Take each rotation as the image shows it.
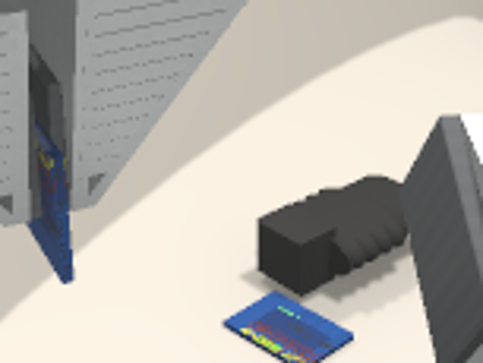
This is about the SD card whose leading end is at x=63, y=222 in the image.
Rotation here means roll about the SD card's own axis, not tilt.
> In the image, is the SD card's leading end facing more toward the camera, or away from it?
Toward
